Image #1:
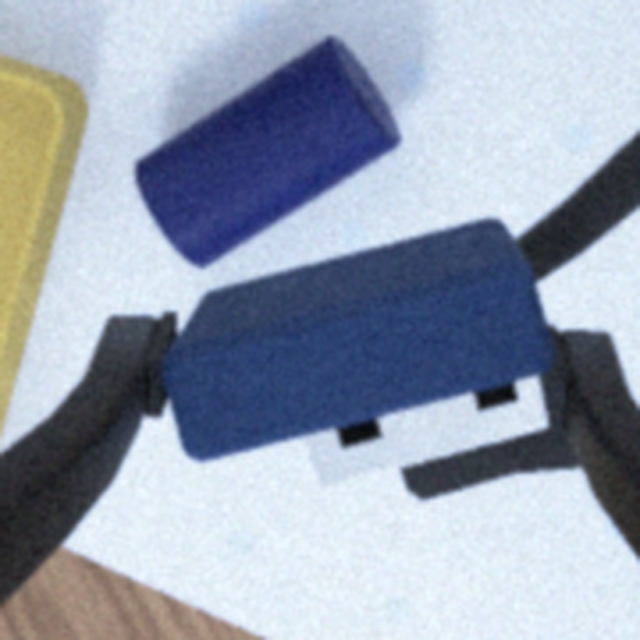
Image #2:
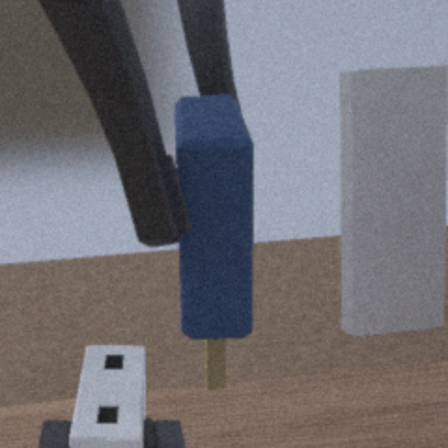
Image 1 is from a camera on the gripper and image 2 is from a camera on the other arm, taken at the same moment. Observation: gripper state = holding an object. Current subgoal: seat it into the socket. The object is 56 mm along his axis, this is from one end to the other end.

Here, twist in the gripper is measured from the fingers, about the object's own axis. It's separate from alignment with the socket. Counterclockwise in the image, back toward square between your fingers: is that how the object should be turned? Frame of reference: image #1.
No

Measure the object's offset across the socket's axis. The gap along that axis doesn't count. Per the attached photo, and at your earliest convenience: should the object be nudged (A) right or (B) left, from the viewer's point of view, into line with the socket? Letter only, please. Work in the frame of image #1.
A

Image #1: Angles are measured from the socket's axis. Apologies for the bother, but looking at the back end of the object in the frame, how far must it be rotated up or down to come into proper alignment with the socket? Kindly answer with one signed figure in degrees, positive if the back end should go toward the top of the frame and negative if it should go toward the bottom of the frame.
+3°

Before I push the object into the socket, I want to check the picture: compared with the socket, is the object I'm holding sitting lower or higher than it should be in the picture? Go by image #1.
higher

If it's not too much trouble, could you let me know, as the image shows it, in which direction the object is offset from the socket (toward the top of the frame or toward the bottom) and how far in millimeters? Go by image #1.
Toward the top of the frame, 21.1 mm

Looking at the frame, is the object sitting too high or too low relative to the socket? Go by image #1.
Too high
